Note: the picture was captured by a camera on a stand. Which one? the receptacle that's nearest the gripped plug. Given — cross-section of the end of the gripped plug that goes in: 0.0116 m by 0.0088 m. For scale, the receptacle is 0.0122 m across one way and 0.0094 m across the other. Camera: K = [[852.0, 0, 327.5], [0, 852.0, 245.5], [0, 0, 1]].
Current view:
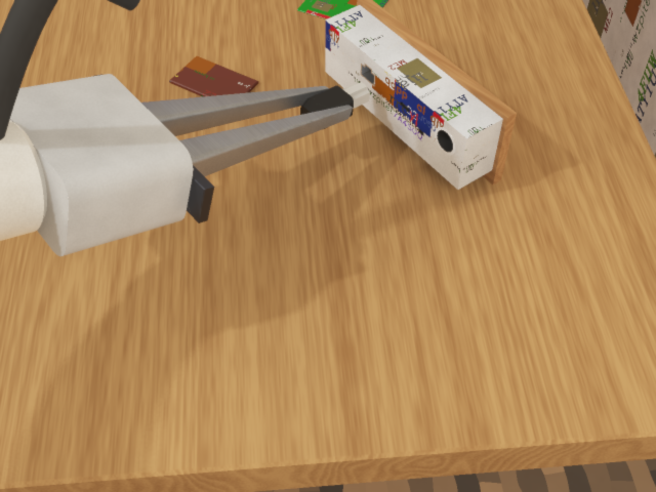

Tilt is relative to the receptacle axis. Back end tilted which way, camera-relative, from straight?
Toward the camera.

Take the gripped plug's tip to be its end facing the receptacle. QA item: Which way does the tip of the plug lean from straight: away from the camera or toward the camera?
The tip leans 6° away from the camera.

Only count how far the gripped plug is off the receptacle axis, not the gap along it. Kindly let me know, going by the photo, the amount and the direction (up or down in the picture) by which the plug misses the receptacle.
Down, 7.7 mm

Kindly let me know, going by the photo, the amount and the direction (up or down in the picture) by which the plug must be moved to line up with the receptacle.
Up, 7.7 mm

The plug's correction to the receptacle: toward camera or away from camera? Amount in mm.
Away from camera, 4.4 mm.
